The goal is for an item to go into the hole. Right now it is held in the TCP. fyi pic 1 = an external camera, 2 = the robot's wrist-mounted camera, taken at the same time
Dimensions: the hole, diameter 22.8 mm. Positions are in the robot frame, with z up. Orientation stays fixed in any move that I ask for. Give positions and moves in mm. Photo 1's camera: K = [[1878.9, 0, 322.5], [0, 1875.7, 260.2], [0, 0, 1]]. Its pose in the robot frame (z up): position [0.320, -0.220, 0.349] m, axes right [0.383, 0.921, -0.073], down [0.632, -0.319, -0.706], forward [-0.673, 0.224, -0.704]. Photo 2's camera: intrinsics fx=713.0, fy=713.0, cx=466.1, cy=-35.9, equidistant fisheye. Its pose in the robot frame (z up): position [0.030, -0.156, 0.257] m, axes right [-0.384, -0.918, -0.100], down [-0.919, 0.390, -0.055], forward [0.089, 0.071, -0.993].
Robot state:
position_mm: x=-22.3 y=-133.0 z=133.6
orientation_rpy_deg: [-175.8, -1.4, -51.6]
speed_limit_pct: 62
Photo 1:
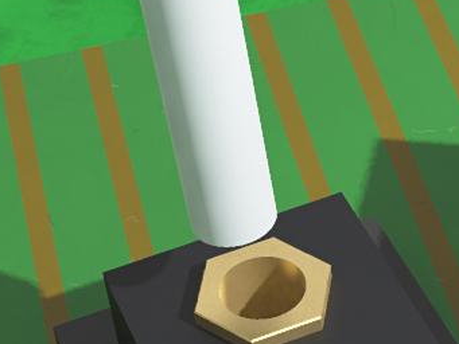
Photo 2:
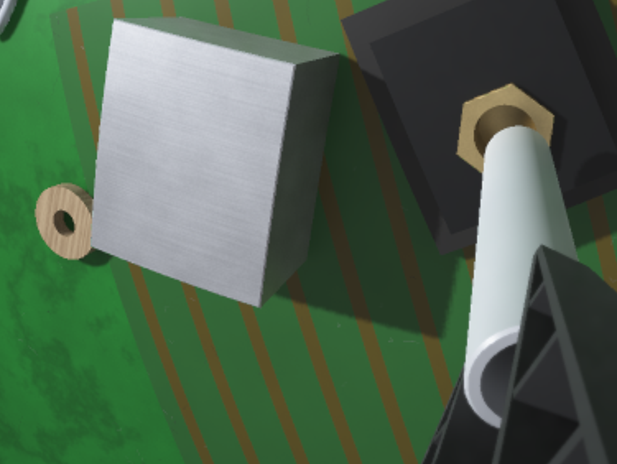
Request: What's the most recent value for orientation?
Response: [-175.8, -1.4, -51.6]
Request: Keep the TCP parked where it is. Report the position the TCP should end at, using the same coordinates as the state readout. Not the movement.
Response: x=-22.3 y=-133.0 z=133.6
